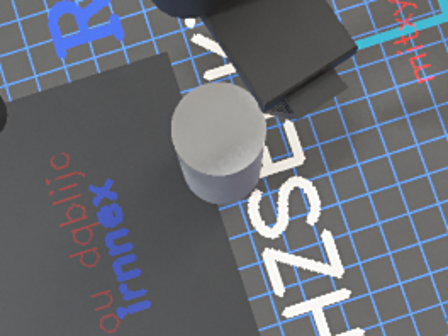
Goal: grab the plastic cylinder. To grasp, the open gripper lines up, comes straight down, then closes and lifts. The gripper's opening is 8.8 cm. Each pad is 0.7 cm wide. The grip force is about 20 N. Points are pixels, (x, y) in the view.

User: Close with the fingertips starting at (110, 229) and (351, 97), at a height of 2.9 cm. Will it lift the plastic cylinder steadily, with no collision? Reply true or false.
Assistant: true
